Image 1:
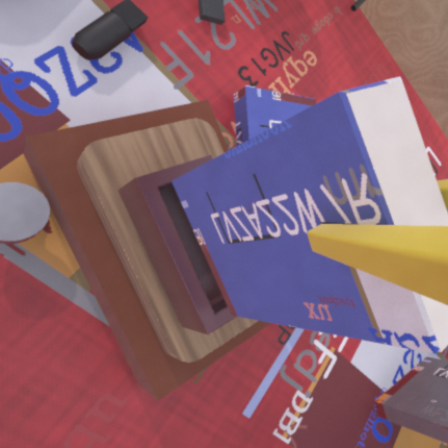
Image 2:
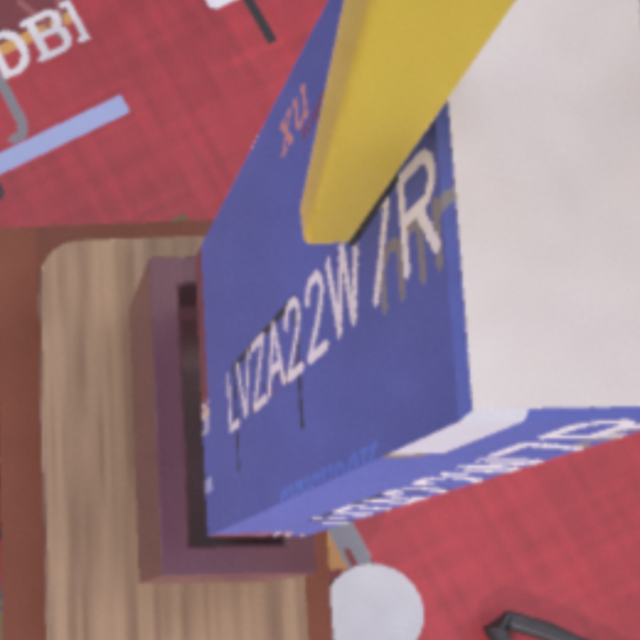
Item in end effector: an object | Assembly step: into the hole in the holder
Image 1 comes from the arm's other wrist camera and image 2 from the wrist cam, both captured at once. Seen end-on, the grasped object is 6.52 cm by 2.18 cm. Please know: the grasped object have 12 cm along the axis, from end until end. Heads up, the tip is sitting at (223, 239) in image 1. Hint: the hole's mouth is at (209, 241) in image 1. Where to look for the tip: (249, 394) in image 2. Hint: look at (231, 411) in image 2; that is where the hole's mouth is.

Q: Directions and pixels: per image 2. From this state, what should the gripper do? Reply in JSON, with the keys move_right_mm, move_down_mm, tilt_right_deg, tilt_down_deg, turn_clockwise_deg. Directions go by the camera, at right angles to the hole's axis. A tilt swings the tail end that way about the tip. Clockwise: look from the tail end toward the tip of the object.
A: {"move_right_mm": 0.0, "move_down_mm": 0.0, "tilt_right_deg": 0, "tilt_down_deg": 0, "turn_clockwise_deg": 0}
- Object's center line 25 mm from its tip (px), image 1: (247, 236)
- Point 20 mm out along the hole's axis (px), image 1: (226, 239)
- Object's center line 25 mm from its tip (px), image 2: (281, 363)
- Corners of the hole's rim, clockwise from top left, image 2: (179, 283), (270, 280), (285, 544), (190, 546)
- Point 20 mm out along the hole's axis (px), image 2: (252, 390)
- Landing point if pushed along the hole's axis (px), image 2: (231, 411)
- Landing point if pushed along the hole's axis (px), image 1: (209, 241)
